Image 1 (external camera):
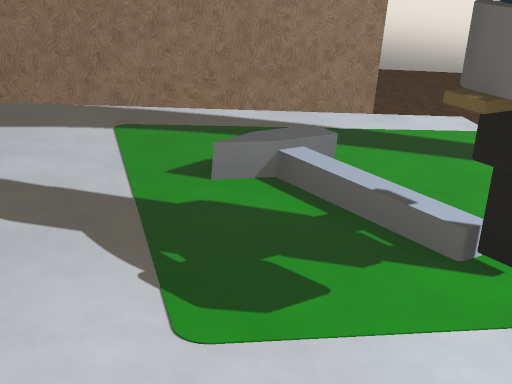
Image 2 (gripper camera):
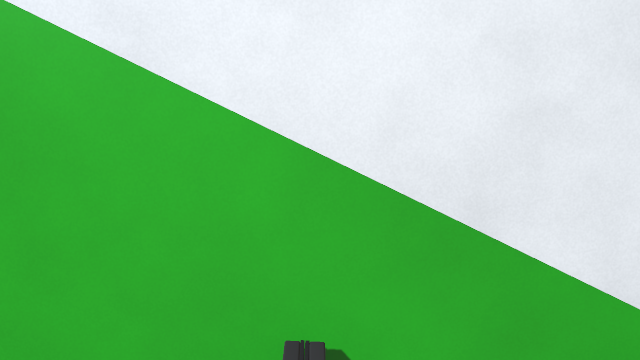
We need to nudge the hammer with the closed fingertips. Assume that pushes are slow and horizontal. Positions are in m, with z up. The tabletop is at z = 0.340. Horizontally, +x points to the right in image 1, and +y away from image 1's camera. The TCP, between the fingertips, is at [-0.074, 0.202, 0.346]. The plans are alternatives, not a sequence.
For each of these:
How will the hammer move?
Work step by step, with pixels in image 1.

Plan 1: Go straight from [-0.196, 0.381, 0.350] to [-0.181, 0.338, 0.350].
Center of mass: [289, 155]
Path: [267, 142] to [290, 161]
Looking along the push, its line passes 0.001 m right of the center of mass.
That leaves almost no lever to turn it.
Answer: It slides along with almost no turn.

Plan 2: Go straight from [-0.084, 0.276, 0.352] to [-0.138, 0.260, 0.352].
Center of mass: [289, 155]
Path: [450, 200] to [367, 201]
Looking along the push, its line passes 0.091 m left of the center of mass.
Pushing on the left turns it clockwise.
Answer: It slides, and turns clockwise by about 20° (seen from above).

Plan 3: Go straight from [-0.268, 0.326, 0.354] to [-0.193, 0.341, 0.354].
Center of mass: [289, 155]
Path: [161, 149] to [273, 152]
The line of the push goes through the center of mass.
The fingertip meets that side 46° from head-on, so it slides along it, and the force ends up right of the center of mass.
That turns it counterclockwise.
Answer: It slides, and turns counterclockwise by about 25° (seen from above).
